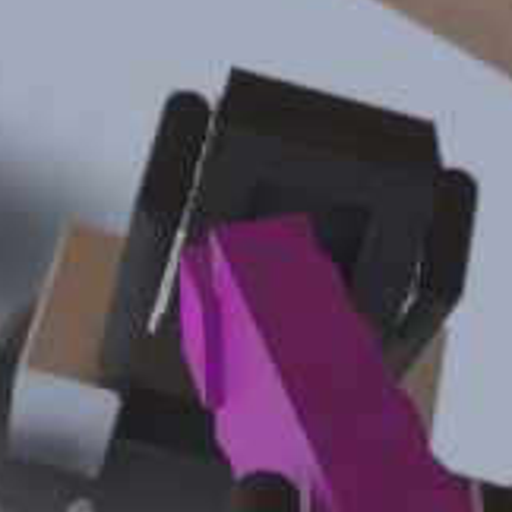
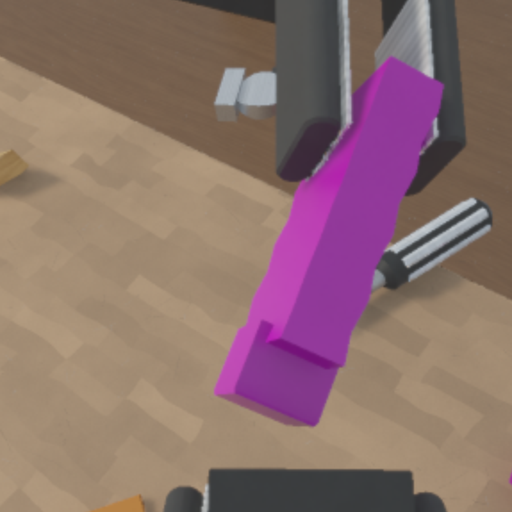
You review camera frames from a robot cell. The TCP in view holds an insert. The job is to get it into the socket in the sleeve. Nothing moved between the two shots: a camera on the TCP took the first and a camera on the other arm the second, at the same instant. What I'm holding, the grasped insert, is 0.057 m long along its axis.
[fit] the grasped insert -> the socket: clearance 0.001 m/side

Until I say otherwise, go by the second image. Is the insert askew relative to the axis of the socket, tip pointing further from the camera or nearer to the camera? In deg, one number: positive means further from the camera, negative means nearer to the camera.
4

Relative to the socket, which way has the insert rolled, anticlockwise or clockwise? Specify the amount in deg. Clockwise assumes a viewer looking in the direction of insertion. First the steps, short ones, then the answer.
Across its tip, its midline runs from [223, 394] to [299, 426]
Matched to the socket, that would run from [222, 395] to [302, 425]
So it's rolled about 16° anticlockwise
Final answer: anticlockwise, 16°

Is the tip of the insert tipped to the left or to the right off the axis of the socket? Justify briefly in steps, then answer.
Tip at [262, 410]
50 mm back along its center line: [368, 135]
If it were straight, that would be at [263, 129]
The difference has a component of 104.4 px to the right
At about 5.81 px/mm, that's 104.4 / 5.81 = 18.0 mm
Its back end leans asin(18.0 / 50) = 21° that way, so its tip points to the left
Final answer: left

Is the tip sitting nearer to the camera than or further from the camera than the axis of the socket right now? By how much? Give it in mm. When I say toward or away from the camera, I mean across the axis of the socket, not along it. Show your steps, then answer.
The second image: tip at [262, 410], socket at [302, 479]
The first image: tip at [239, 287], socket at [299, 254]
Let g be the gap along the axis, d the offset away from the second image's camera, and s the offset to the right in the second image
s ≈ -6.3 mm
In the second image it looks 10.7 mm out along the axis: 0.99 g - 0.11 d = 10.7
In the first image it looks 4.3 mm out along the axis: 0.39 g - 0.89 d + 0.22 s = 4.3
Solving: g = 10.6 mm, d = -1.7 mm
Final answer: nearer, 1.7 mm

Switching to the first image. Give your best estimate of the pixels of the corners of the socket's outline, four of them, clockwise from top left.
[252, 177], [381, 212], [344, 328], [219, 295]

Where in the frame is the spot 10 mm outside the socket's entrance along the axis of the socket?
[296, 288]

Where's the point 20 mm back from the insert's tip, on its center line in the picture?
[289, 394]

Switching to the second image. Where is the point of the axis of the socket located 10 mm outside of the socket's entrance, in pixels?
[301, 415]

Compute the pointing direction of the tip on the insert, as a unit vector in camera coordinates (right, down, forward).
[-0.36, 0.91, -0.20]

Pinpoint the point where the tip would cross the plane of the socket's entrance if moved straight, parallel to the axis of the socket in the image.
[262, 478]

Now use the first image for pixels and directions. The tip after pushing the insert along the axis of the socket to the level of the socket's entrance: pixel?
[246, 251]

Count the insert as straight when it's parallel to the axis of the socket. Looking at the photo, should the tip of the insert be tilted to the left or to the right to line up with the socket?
To the right.

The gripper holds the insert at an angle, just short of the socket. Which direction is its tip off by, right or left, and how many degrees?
Left, 20 degrees
